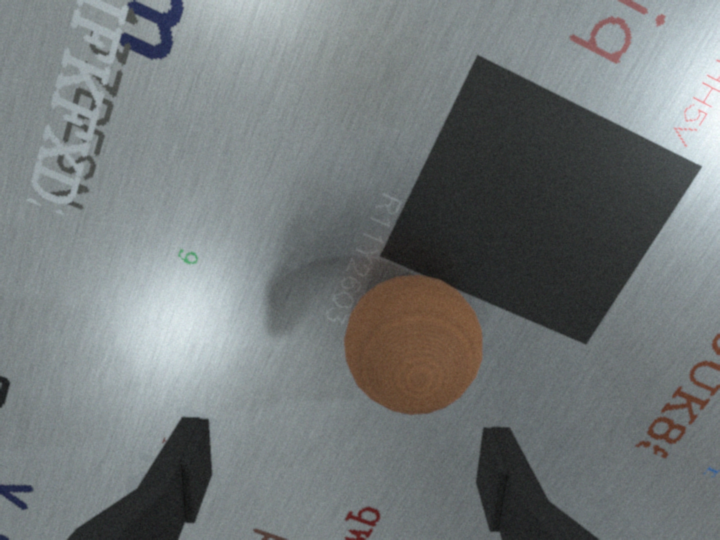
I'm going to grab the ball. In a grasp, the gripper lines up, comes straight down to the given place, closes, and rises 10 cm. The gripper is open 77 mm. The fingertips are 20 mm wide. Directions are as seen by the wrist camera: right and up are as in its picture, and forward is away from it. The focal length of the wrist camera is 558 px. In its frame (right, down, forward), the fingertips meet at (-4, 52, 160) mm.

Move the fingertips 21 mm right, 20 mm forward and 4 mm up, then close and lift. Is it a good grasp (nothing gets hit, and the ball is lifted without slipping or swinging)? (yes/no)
no

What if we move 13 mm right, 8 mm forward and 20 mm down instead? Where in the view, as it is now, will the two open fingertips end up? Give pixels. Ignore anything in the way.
(260, 504) and (515, 512)

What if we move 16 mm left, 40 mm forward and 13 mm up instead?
(197, 376) and (411, 383)

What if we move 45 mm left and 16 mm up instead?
(54, 390) and (322, 398)

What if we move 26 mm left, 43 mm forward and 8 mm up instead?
(171, 386) and (382, 393)

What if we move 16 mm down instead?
(211, 501) and (478, 509)

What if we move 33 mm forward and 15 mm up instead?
(236, 373) and (458, 380)
